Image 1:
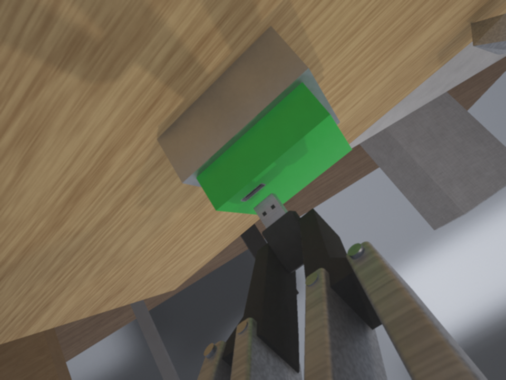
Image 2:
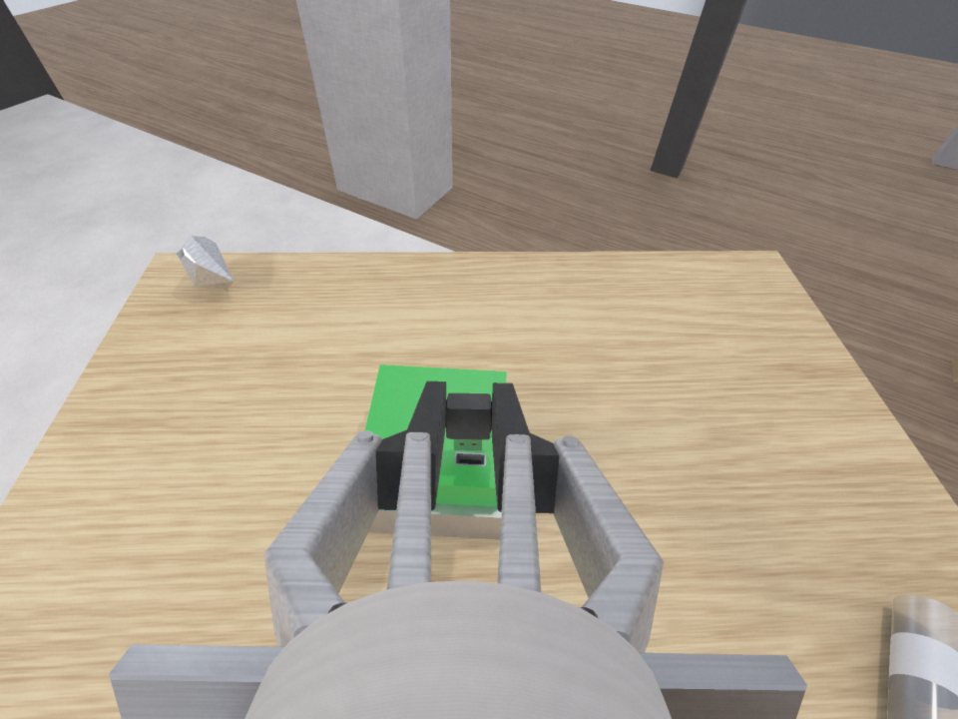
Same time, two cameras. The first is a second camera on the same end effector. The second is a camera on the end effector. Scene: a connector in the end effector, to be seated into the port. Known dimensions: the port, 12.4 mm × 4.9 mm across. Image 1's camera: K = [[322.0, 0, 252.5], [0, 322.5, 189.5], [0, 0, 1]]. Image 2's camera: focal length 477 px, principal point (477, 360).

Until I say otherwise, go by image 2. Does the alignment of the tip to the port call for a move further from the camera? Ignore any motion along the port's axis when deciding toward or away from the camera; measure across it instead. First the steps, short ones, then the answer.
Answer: Image 2: tip at (468, 446), port at (470, 459)
Image 1: tip at (264, 200), port at (253, 192)
Let g be the gap along the axis, d the offset away from image 2's camera, and s the offset to the right in image 2
s ≈ -1.2 mm
In image 2 it looks 5.4 mm out along the axis: 0.47 g + 0.88 d + 0.01 s = 5.4
In image 1 it looks 6.1 mm out along the axis: 0.94 g + 0.31 d + 0.11 s = 6.1
Solving: g = 5.6 mm, d = 3.2 mm
Final answer: No
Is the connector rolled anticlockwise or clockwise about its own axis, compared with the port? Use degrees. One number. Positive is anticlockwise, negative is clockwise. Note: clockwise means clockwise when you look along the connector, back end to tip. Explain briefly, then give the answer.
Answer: Across its tip, its midline runs from (454, 445) to (481, 446)
Matched to the port, that would run from (454, 445) to (481, 447)
So it's rolled about 2° anticlockwise
Final answer: +2
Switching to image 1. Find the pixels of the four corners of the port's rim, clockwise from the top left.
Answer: (241, 200), (261, 183), (265, 185), (245, 200)
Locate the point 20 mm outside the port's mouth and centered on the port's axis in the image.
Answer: (276, 227)
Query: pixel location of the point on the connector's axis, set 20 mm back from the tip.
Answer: (287, 235)
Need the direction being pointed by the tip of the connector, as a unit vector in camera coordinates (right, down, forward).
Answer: [-0.53, -0.78, 0.34]
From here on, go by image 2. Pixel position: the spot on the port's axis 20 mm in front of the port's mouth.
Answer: (471, 435)
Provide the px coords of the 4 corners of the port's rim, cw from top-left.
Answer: (456, 453), (484, 454), (484, 465), (455, 463)
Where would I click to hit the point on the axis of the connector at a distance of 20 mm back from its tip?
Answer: (468, 421)
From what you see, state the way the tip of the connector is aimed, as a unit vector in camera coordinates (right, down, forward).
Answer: [-0.03, 0.64, 0.77]
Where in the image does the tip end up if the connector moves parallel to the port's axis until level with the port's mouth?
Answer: (467, 452)
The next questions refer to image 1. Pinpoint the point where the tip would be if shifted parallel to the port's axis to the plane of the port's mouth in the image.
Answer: (257, 191)
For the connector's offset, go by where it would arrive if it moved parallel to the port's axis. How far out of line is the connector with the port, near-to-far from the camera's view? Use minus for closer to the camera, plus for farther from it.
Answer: +2.6 mm
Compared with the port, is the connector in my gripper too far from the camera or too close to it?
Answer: It's too far from the camera.
